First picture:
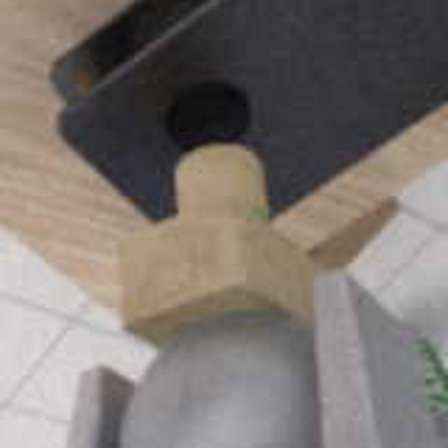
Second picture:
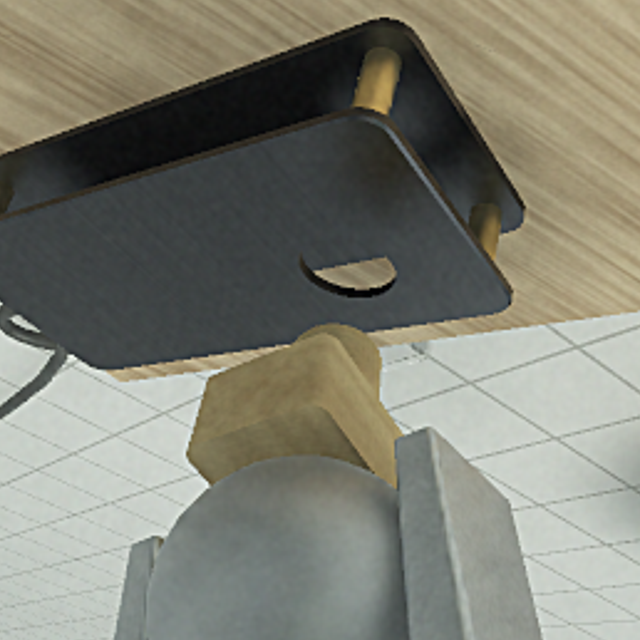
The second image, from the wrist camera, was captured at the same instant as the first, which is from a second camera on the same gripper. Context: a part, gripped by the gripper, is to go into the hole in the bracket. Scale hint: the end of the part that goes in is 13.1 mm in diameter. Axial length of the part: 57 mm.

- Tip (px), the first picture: (218, 168)
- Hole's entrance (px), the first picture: (208, 119)
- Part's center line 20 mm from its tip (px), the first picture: (232, 285)
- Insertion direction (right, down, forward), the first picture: [-0.23, -0.61, 0.76]
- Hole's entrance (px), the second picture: (346, 269)
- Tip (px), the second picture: (336, 358)
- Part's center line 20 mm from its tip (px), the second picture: (322, 460)
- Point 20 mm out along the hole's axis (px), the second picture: (317, 385)
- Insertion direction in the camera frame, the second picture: [0.22, -0.85, 0.48]
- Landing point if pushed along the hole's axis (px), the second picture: (357, 273)
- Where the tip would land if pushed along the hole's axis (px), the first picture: (199, 117)
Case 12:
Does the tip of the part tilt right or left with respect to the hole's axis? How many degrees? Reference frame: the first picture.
Right, 11.0 deg
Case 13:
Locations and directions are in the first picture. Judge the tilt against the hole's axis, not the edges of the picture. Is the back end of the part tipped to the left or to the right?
left
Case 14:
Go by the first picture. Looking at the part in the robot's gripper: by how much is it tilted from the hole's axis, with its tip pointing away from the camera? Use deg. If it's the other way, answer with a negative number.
-17.9
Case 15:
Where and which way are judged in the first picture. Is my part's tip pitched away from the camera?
No.
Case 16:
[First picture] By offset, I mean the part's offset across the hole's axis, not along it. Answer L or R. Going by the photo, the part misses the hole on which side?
L
